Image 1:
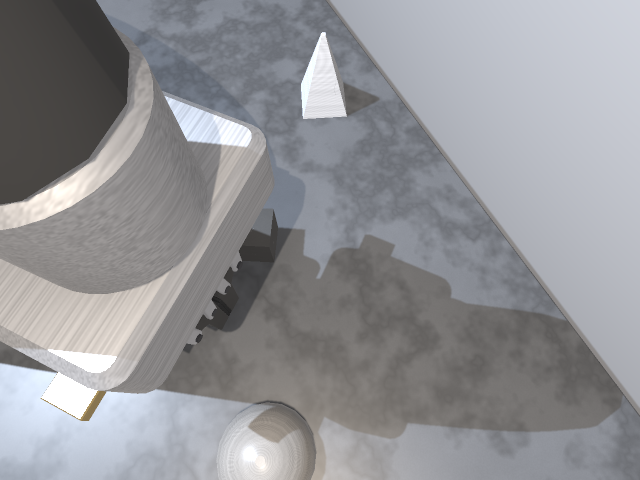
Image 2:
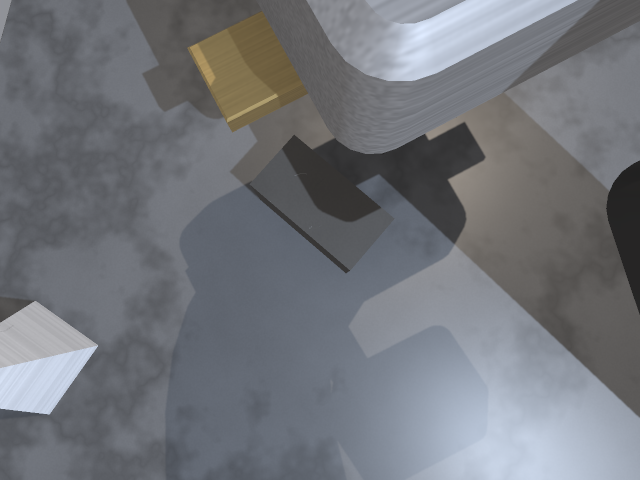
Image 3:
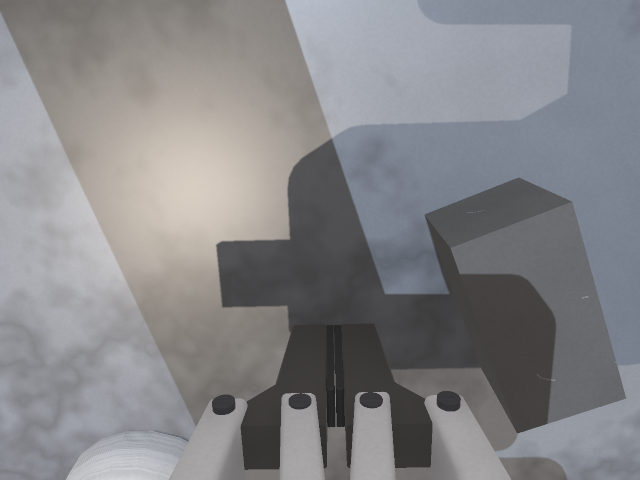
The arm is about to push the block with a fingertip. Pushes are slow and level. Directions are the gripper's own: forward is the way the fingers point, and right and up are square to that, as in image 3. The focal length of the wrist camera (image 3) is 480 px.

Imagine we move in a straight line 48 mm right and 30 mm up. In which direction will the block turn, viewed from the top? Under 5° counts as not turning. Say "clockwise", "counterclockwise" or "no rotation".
clockwise

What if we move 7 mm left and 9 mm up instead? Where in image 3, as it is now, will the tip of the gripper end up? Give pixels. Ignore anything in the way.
[308, 312]

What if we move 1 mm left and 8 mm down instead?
[332, 366]
